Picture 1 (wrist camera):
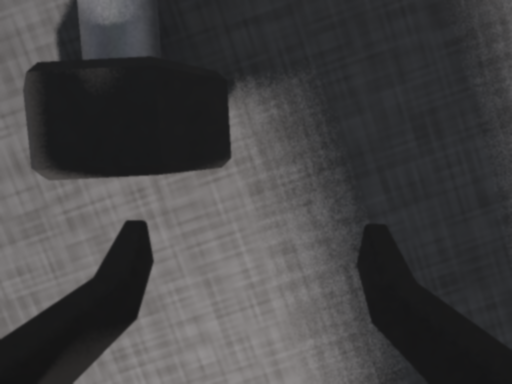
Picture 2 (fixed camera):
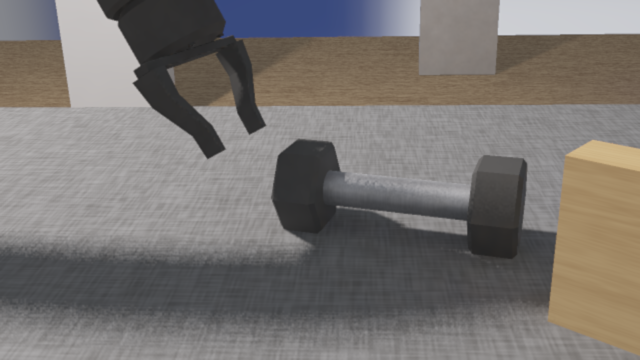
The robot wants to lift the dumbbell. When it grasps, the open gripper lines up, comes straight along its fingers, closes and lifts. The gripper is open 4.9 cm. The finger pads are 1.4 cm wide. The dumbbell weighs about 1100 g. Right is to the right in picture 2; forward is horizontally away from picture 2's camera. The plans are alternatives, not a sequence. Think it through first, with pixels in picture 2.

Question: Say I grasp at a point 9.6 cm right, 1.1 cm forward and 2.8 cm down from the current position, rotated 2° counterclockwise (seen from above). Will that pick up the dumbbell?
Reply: Open fingertips: (374, 185) and (394, 161)
Their height above the table: 4.3 cm
Way in: clear.
The fingers overlap it by 0.1 cm from their tips.
They meet a corner or a slope.
That's too steep for friction to hold.
Answer: No.

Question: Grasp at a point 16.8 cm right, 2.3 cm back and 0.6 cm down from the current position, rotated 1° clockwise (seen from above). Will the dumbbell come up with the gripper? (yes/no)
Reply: Open fingertips: (498, 170) and (513, 146)
Their height above the table: 6.4 cm
Way in: clear.
Between the pads: nothing. They close 0.4 cm short of it.
Answer: no

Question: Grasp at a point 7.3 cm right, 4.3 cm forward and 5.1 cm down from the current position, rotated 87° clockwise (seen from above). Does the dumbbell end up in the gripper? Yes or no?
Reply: Open fingertips: (316, 184) and (380, 191)
Their height above the table: 1.9 cm
Way in: a finger hits the dumbbell at (315, 161).
Answer: No

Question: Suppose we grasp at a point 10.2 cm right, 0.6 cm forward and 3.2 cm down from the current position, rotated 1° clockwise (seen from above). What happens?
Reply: Open fingertips: (380, 193) and (404, 169)
Their height above the table: 3.8 cm
Way in: clear.
The fingers overlap it by 0.6 cm from their tips.
They meet a corner or a slope.
That's too steep for friction to hold.
Answer: It slips out of the fingers as they lift.

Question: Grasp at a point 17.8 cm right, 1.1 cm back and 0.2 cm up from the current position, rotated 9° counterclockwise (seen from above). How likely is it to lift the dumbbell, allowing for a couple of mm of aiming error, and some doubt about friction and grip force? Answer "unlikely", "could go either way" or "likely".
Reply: Open fingertips: (517, 150) and (517, 127)
Their height above the table: 7.2 cm
Way in: clear.
Between the pads: nothing. They close 1.4 cm short of it.
Answer: unlikely
